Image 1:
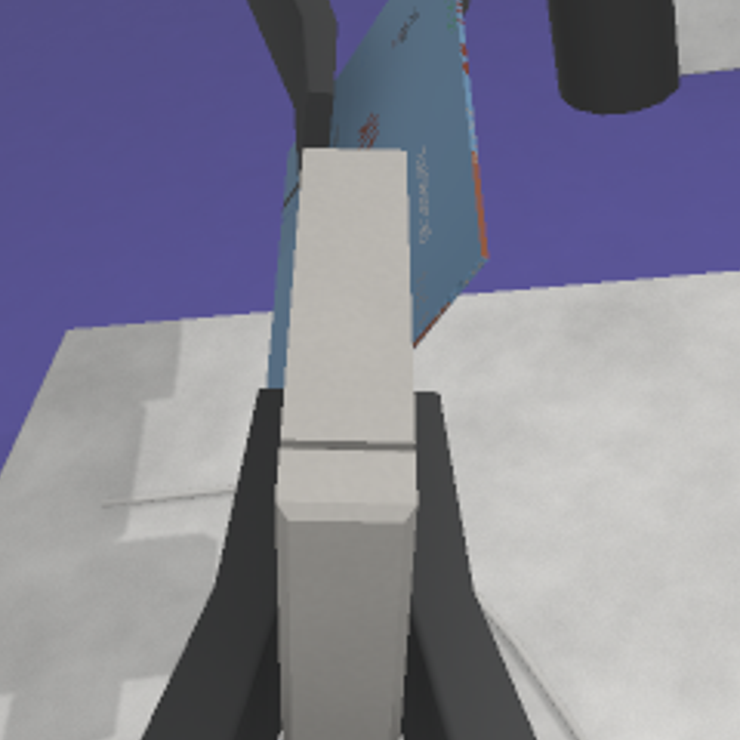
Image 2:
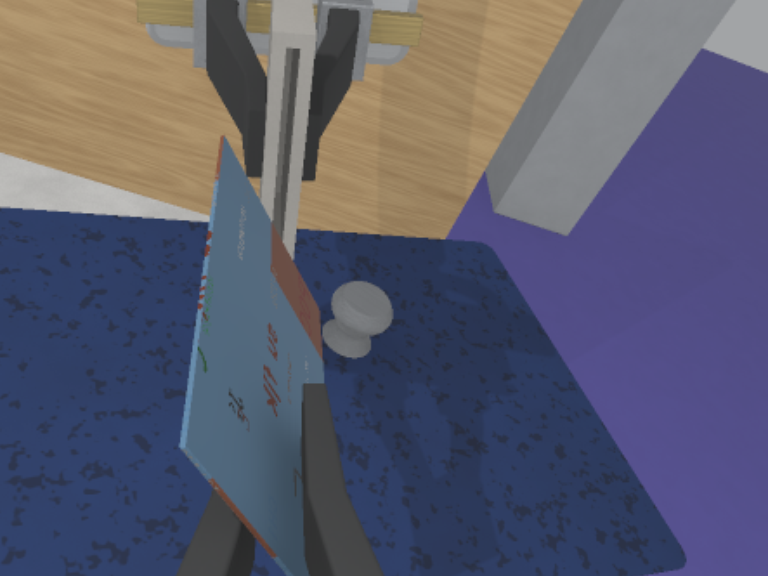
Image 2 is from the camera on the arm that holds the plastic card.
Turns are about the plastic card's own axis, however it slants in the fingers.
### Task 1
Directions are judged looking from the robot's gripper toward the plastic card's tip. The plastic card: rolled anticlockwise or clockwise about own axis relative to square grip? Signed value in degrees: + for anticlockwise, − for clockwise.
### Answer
24.3

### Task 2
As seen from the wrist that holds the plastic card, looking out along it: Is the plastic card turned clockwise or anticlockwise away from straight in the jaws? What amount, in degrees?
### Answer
anticlockwise, 24.3°

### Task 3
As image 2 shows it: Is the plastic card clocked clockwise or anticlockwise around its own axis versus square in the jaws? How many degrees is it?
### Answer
anticlockwise, 24.3°
